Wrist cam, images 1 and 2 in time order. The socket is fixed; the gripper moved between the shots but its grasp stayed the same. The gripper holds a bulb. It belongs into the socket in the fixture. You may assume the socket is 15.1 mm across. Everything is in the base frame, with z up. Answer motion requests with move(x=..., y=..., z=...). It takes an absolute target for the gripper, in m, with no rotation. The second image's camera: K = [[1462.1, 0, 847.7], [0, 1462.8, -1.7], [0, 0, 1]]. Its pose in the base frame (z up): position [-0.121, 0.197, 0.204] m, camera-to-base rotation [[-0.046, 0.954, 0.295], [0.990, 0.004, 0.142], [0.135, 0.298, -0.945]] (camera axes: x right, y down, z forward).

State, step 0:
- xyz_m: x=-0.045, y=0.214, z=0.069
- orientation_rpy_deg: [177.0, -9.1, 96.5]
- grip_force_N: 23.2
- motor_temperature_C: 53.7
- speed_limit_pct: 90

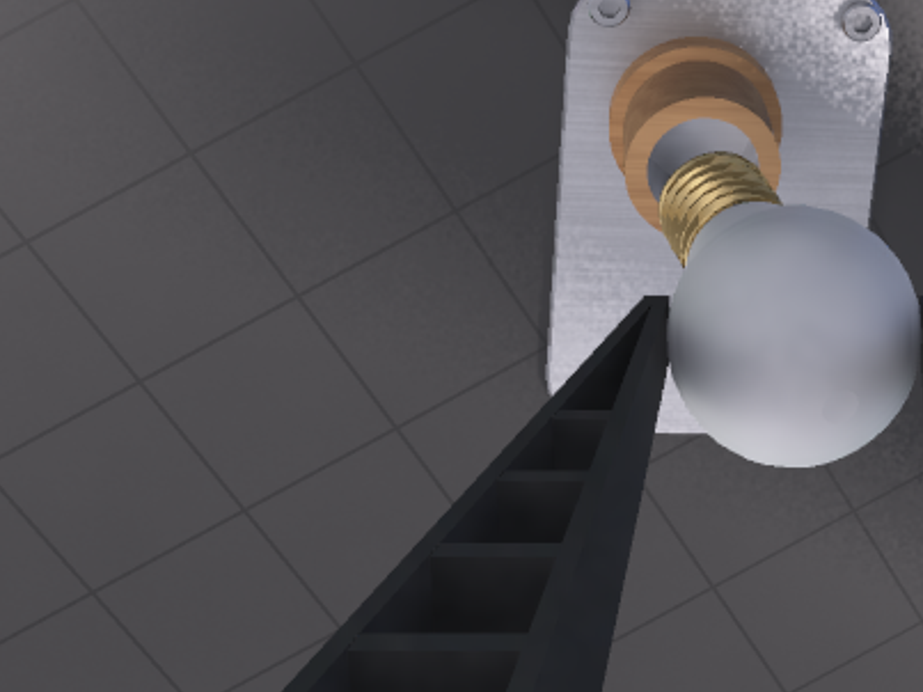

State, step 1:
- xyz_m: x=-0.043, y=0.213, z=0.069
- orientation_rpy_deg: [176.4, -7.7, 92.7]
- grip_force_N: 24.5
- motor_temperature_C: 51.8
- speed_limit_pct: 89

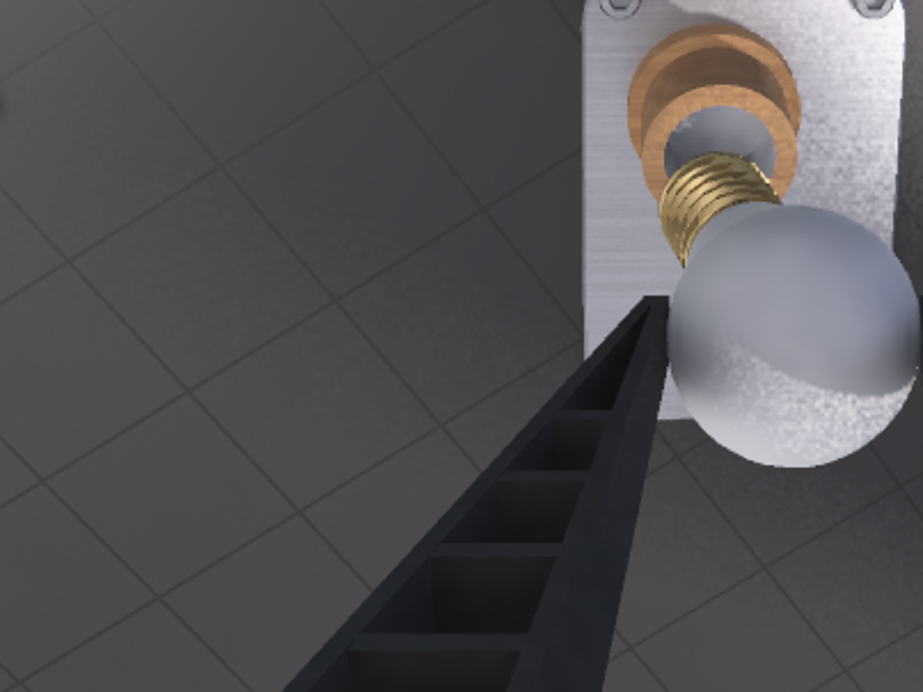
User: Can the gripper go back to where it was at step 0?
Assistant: move(x=-0.045, y=0.214, z=0.069)
